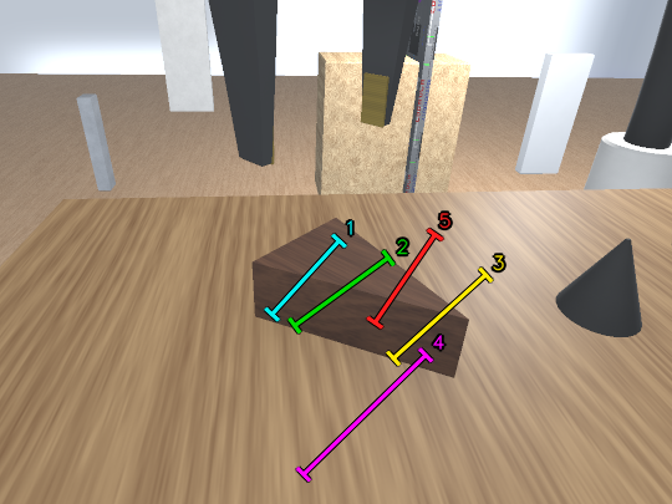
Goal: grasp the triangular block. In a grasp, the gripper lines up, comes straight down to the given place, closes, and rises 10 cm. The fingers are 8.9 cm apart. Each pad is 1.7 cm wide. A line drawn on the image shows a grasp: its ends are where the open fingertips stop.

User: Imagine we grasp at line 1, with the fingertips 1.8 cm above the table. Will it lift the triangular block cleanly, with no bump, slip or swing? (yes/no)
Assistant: yes
